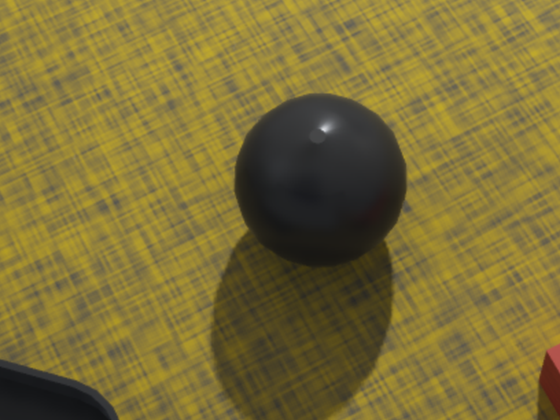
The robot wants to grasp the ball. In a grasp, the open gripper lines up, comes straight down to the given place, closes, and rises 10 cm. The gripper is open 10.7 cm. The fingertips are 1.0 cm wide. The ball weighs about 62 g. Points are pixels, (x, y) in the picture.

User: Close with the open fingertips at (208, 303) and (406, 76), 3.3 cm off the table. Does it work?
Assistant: Yes.
